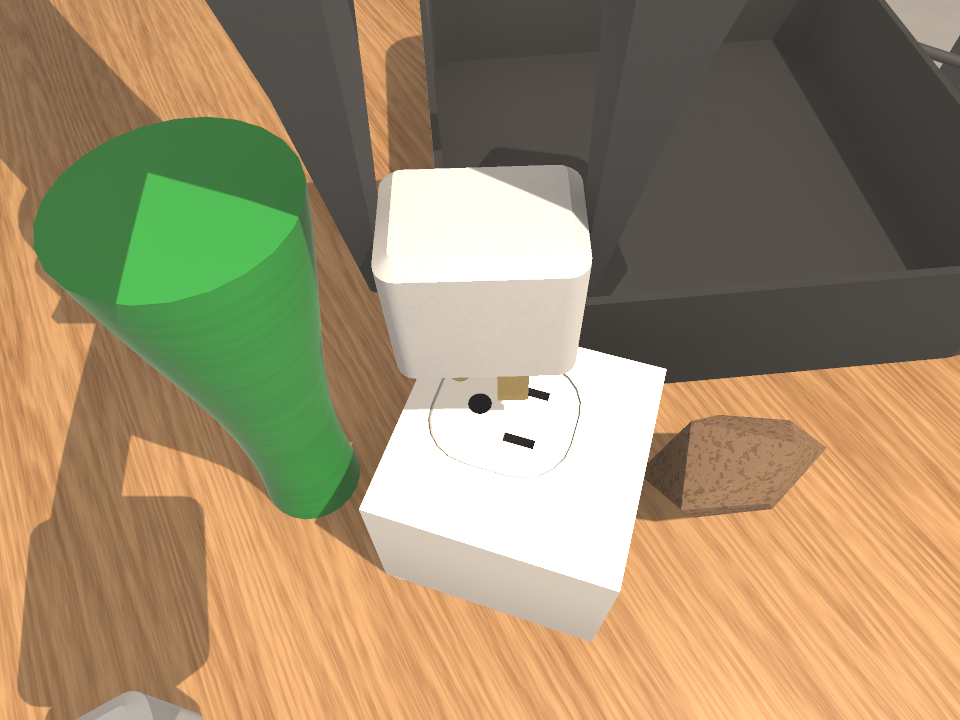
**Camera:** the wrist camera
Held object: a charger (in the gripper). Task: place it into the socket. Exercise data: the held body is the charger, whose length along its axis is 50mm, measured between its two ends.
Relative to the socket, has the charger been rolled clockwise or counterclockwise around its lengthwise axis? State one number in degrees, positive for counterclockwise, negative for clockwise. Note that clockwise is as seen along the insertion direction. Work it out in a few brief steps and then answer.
Across its leading end, its midline runs from x=449, y=373 to x=525, y=371
Matched to the socket, that would run from x=452, y=362 to x=524, y=381
So it's rolled about 19° counterclockwise
Answer: 19

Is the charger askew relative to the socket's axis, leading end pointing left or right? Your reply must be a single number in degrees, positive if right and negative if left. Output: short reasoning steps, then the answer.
Leading end at x=487, y=372
30 mm back along its center line: x=483, y=287
If it were straight, that would be at x=487, y=281
The difference has a component of 3.2 px left
At about 5.6 px/mm, that's 3.2 / 5.6 = 0.6 mm
Its tail end leans asin(0.6 / 30) = 1° that way, so its leading end points right
Answer: 1

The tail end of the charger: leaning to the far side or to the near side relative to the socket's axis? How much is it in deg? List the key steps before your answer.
Leading end at x=487, y=372
30 mm back along its center line: x=483, y=287
If it were straight, that would be at x=487, y=281
The difference has a component of 5.5 px to the near side
At about 4.31 px/mm, that's 5.5 / 4.31 = 1.3 mm
Its tail end leans asin(1.3 / 30) = 2° that way, so its leading end points to the far side
Answer: Near side, 2°

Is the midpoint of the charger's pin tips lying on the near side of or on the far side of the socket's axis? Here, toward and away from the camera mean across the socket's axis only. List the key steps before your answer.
Leading end at x=487, y=372, socket at x=504, y=410
Gap along the axis ≈ 10.4 mm
Pushed straight in, it lands at x=488, y=396
Its miss has a component of 13.2 px to the far side
Scale that way ≈ 3.83 px/mm
Offset = 13.2 / 3.83 = 3.4 mm
Answer: Far side

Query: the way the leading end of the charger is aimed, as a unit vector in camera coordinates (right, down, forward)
[0.03, 0.52, 0.85]
